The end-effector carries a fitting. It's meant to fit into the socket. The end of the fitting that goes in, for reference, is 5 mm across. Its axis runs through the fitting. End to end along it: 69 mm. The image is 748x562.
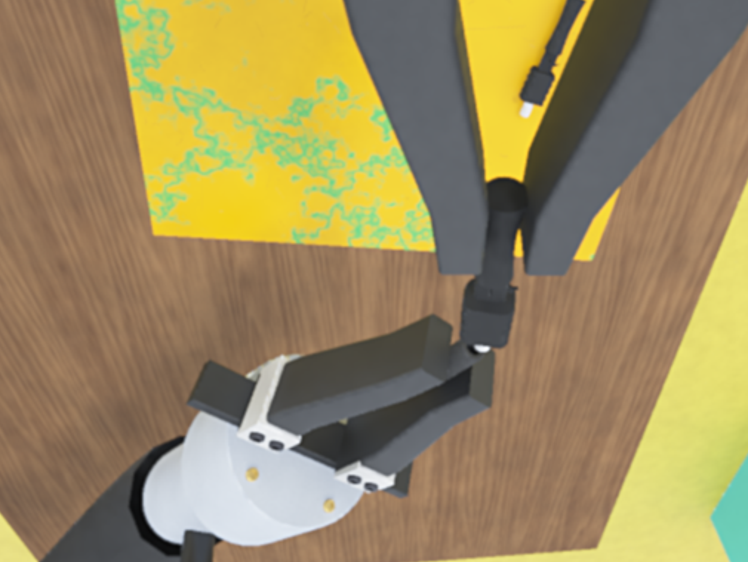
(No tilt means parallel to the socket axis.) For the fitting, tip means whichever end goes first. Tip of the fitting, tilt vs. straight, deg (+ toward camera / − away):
-27°
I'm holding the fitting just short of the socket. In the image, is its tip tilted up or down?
Down
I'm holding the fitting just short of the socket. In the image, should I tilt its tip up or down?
Up
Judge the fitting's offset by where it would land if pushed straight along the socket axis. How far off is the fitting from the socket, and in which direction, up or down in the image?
0.8 mm down
